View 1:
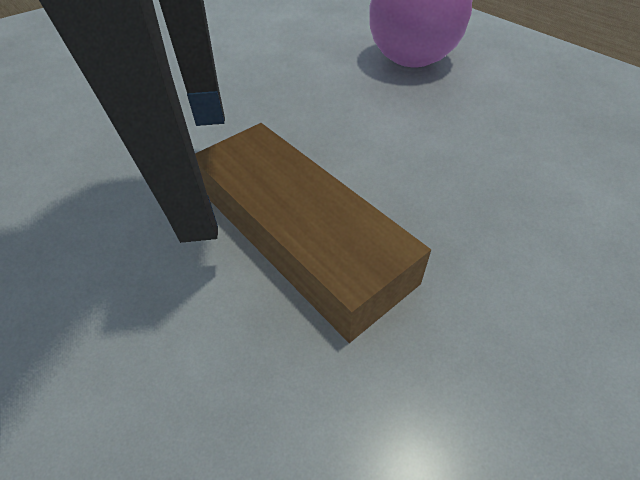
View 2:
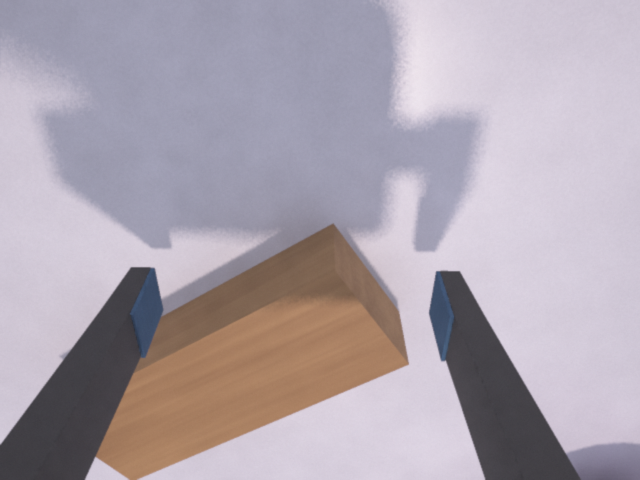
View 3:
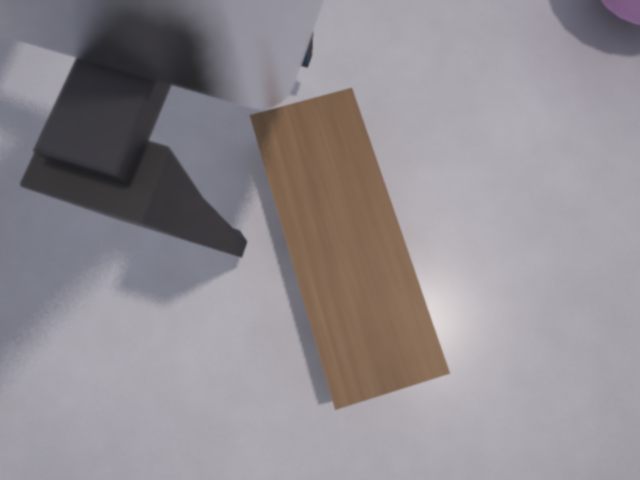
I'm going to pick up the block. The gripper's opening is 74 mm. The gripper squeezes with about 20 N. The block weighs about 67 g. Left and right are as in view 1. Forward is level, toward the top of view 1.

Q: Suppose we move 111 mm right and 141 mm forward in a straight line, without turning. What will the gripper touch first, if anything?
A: The block
